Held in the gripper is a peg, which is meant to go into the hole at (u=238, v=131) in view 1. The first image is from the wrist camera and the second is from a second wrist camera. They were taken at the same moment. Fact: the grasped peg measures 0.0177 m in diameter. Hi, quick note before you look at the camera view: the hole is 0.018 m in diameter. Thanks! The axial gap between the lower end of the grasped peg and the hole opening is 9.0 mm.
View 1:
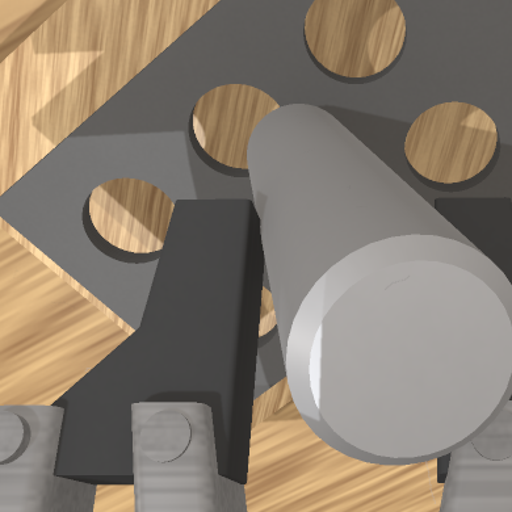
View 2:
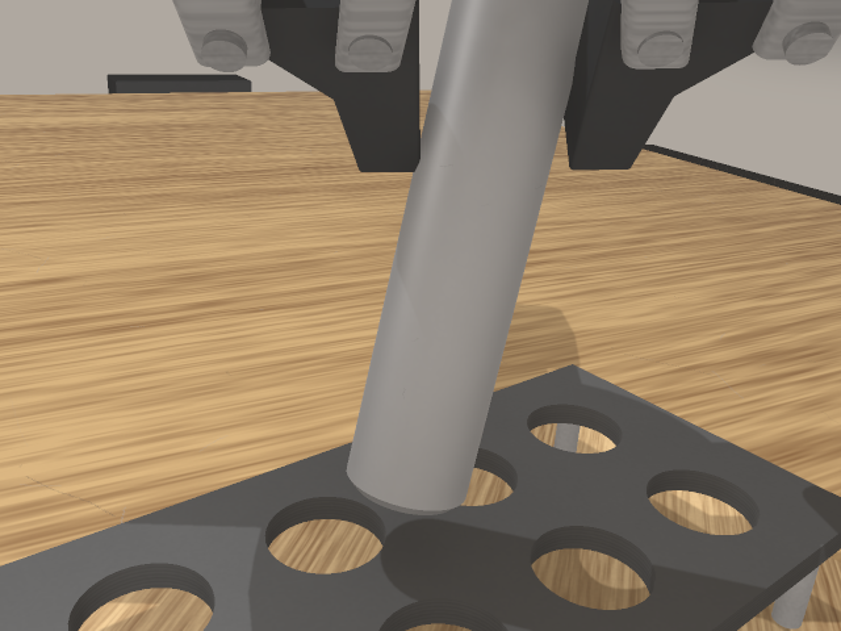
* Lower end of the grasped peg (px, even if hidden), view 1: (298, 153)
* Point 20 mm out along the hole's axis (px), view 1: (221, 174)
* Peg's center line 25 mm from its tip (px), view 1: (314, 183)
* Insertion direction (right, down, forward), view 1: [-0.06, -0.40, 0.91]
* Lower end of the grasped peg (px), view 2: (404, 490)
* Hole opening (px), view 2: (326, 532)
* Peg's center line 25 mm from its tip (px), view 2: (444, 325)
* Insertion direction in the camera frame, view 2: [-0.05, 0.92, 0.38]
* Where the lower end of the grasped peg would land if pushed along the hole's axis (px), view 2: (401, 541)
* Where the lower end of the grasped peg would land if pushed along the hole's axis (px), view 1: (301, 135)
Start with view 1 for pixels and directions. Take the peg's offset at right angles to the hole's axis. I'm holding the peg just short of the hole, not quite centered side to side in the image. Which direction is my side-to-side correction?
Leftward.
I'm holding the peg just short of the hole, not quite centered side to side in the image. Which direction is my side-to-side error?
Rightward.
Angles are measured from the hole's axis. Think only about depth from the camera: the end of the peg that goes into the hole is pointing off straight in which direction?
Away from the camera
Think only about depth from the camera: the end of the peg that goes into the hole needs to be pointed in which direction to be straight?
Toward the camera
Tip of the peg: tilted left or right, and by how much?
Left by 5.5°
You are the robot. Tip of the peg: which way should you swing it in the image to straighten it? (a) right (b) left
a
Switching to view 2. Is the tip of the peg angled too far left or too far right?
Too far left
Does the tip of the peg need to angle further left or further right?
Further right
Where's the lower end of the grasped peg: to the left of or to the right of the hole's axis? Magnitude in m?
0.0113 m right
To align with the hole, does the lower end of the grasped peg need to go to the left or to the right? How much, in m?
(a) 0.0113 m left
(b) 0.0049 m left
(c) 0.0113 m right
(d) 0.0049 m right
a
